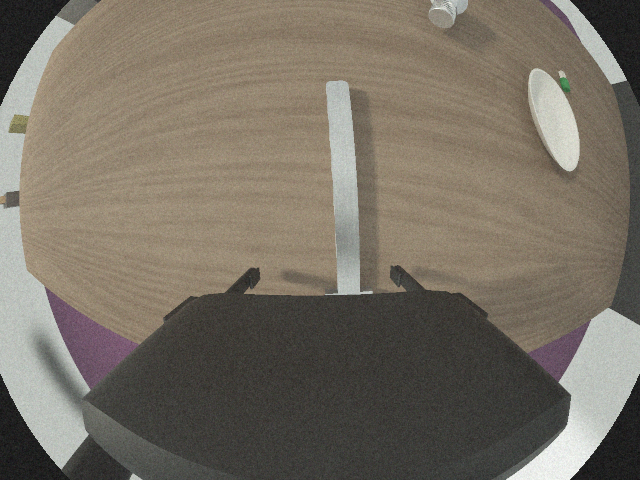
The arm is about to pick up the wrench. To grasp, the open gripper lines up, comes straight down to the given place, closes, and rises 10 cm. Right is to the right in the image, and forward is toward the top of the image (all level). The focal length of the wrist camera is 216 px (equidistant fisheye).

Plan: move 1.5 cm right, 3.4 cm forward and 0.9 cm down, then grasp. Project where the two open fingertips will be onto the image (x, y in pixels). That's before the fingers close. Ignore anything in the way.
(280, 224) and (407, 223)

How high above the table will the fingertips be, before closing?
0.4 cm

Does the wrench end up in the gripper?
Yes.

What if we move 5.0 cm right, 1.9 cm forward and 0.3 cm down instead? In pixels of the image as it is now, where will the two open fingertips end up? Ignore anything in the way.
(330, 247) and (449, 244)
